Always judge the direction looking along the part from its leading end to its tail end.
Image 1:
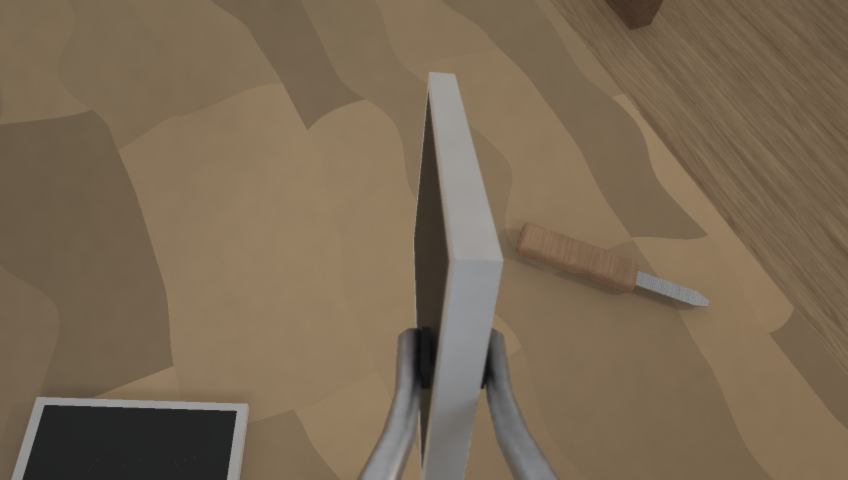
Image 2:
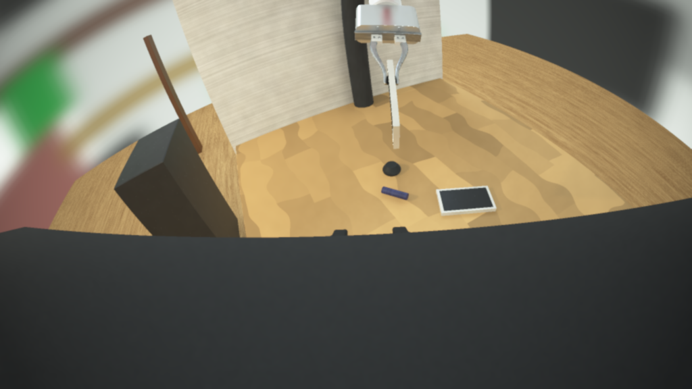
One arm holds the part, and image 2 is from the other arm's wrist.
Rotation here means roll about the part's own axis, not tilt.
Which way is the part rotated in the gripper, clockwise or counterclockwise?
counterclockwise
